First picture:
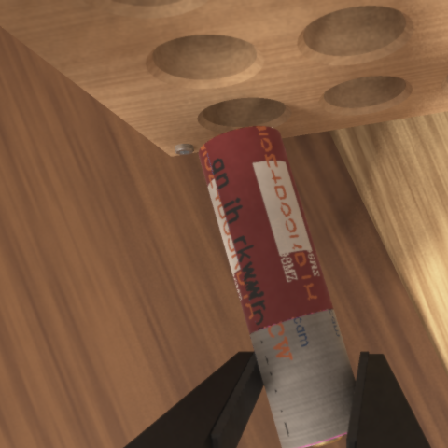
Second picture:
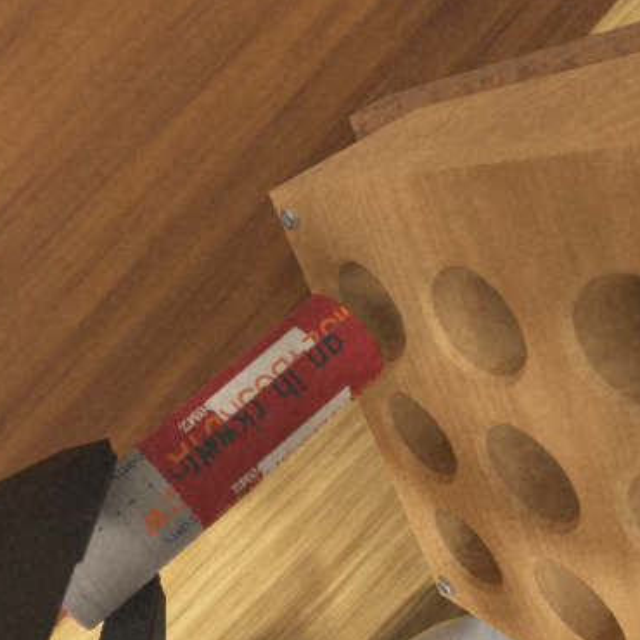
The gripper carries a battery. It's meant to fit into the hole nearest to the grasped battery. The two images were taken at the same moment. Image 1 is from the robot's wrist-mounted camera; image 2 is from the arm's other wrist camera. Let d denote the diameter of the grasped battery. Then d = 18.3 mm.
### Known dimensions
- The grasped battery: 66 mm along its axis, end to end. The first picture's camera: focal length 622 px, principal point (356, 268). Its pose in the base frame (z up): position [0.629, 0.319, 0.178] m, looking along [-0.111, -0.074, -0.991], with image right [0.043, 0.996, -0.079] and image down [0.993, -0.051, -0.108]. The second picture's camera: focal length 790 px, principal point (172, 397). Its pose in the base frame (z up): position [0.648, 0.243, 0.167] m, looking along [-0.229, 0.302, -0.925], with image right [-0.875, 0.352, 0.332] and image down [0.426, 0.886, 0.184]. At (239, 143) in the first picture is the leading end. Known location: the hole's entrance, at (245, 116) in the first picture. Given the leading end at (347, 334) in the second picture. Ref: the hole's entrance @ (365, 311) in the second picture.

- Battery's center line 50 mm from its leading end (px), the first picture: (304, 365)
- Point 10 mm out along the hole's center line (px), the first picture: (250, 158)
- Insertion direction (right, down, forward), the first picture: [-0.14, -0.98, 0.12]
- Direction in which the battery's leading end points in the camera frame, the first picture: [-0.30, -0.95, 0.13]
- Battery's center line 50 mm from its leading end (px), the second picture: (125, 526)
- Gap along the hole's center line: 8.4 mm
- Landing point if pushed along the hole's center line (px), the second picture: (385, 311)
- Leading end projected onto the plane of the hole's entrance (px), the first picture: (235, 107)
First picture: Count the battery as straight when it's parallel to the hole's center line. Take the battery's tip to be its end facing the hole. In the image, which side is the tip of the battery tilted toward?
Left
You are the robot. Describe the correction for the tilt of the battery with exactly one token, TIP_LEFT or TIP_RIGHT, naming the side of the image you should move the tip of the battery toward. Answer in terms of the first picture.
TIP_RIGHT
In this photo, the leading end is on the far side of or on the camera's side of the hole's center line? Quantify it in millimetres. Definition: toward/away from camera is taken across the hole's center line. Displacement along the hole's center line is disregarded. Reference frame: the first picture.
Camera's side, 6.1 mm
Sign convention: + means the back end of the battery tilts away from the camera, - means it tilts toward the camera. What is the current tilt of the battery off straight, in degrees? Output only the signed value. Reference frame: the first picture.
-2
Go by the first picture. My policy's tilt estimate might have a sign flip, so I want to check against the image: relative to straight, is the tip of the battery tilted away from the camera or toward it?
The tip is tilted away from the camera.
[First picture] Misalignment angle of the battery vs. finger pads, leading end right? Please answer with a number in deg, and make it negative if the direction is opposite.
-18
